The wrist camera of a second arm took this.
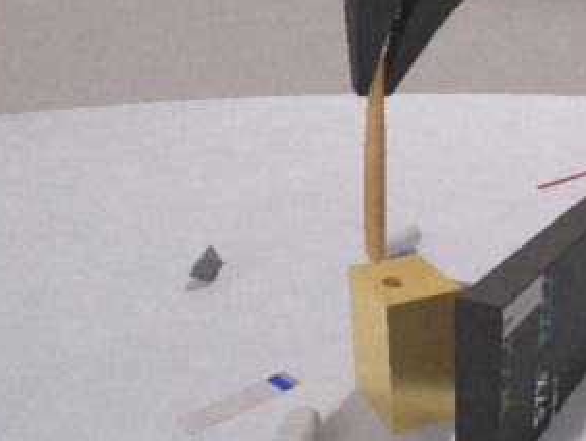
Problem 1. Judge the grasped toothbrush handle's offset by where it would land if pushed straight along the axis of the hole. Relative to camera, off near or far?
Near
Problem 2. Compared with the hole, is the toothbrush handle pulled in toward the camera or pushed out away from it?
Pulled in
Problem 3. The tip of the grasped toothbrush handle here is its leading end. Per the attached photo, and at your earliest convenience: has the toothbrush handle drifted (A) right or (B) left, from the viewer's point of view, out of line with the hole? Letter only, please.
B
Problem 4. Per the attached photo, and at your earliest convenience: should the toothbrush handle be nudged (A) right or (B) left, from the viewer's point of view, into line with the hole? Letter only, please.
A
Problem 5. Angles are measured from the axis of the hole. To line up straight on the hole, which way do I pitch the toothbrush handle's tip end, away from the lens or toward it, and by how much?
Toward the lens, 7.1°
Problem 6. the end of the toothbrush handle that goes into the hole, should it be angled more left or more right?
right
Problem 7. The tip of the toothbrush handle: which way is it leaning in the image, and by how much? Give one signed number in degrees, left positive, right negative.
2.1°
